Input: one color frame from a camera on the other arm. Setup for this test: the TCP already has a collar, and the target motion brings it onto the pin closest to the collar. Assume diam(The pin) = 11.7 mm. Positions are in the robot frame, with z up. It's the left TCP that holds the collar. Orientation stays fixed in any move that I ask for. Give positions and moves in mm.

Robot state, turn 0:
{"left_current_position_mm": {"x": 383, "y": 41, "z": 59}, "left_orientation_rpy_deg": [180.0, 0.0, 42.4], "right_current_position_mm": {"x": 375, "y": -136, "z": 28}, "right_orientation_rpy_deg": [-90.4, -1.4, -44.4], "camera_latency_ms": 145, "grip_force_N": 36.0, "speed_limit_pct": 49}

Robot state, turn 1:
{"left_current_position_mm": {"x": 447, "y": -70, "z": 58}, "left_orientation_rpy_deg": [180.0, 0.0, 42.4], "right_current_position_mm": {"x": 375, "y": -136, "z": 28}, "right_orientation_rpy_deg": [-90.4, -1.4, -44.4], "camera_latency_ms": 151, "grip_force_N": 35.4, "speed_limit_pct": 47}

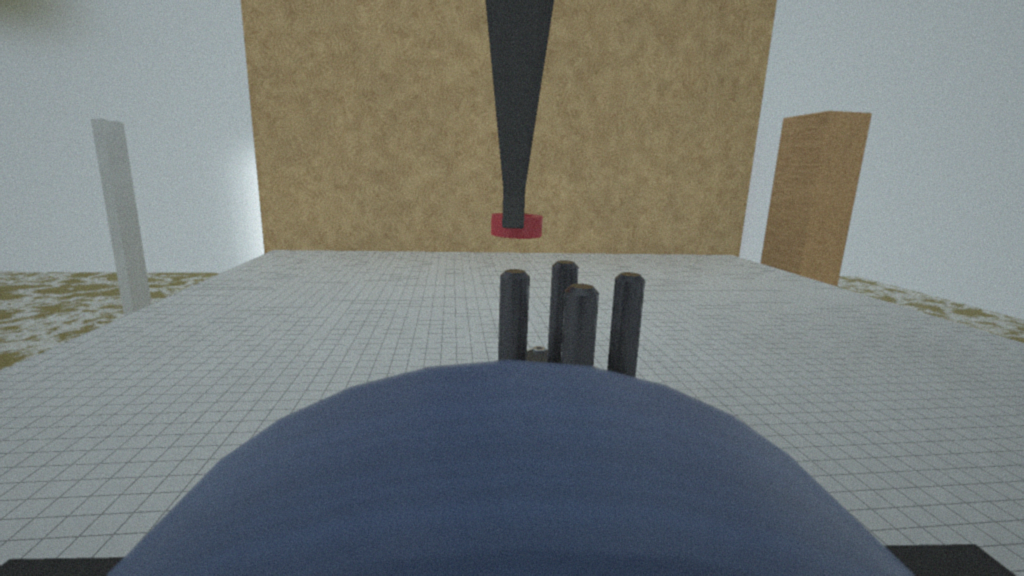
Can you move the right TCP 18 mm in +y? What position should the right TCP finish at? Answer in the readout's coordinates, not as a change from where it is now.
{"x": 375, "y": -118, "z": 28}
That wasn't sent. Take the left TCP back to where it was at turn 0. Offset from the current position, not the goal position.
{"x": -64, "y": 111, "z": 1}
